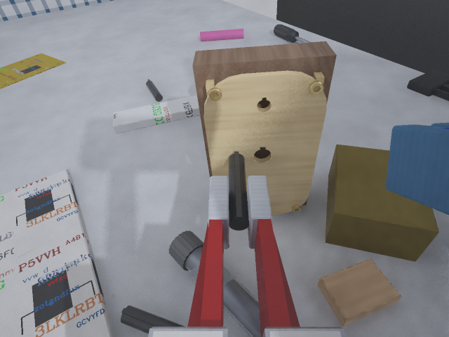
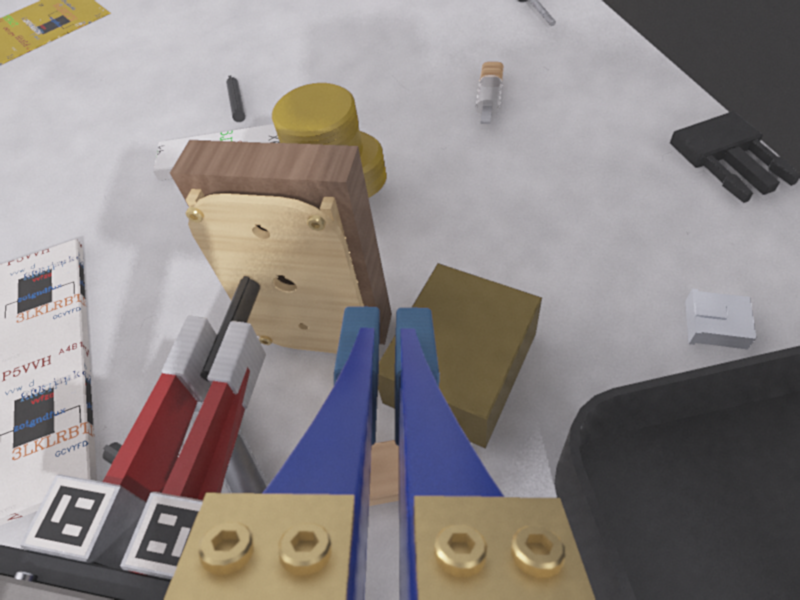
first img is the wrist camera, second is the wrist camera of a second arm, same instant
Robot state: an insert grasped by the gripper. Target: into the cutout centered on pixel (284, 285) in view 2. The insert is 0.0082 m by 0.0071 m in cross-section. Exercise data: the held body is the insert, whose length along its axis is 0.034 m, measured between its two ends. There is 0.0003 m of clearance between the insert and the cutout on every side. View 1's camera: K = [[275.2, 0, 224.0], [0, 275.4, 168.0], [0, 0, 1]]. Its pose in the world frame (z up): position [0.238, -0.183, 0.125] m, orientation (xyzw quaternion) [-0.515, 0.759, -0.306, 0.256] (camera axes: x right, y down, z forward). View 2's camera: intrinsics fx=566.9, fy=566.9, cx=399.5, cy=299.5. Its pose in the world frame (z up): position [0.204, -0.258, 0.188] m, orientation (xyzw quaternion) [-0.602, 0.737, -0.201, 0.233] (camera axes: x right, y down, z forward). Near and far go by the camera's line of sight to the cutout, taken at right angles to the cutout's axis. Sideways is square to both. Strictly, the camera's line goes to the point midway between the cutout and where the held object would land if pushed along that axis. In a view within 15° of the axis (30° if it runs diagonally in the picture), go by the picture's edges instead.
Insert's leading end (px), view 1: [236, 159]
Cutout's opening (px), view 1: [262, 156]
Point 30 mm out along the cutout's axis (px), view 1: [270, 210]
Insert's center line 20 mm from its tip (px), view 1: [237, 193]
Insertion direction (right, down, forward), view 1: [0.00, -0.68, 0.73]
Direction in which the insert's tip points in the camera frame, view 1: [0.00, -0.69, 0.72]
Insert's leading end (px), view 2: [250, 284]
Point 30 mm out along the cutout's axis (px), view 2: [254, 365]
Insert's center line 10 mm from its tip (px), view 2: [239, 309]
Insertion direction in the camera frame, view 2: [0.18, -0.81, 0.56]
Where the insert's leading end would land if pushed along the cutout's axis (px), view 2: [251, 282]
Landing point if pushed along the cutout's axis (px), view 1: [236, 157]
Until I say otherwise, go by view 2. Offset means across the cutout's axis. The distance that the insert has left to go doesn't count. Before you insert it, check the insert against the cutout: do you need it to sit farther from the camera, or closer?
Closer
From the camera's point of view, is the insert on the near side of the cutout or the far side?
The far side.
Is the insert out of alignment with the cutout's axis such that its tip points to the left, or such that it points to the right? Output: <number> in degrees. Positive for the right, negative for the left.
0
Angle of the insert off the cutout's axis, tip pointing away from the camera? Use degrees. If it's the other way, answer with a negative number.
-1
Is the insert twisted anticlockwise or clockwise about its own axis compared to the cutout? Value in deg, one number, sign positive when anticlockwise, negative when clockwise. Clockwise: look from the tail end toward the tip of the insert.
-3
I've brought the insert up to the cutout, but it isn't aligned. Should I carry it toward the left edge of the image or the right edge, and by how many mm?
The right edge, 10.2 mm
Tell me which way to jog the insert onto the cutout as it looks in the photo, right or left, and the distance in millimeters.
Right, 10.2 millimeters
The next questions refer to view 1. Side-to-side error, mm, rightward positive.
-11.6 mm
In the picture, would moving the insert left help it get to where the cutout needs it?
No
